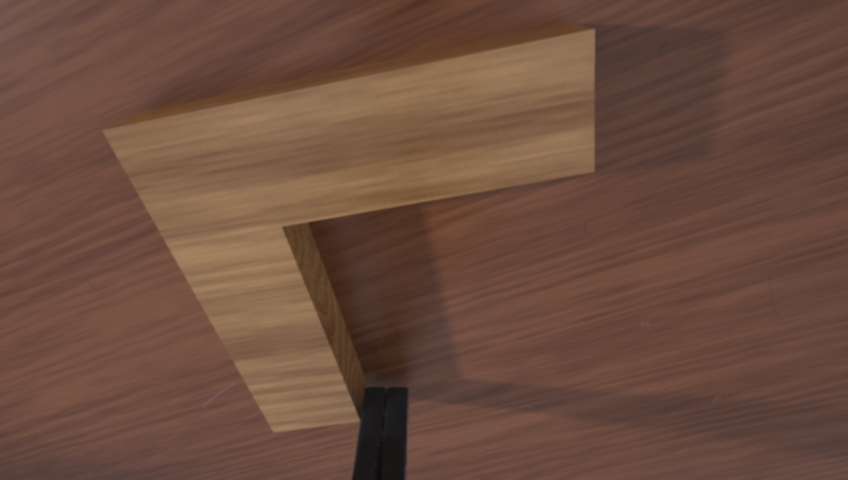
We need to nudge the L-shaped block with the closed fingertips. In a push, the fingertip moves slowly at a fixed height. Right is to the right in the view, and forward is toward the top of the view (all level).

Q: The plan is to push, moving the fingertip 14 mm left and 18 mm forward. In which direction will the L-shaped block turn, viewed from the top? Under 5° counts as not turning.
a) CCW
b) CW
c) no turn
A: b
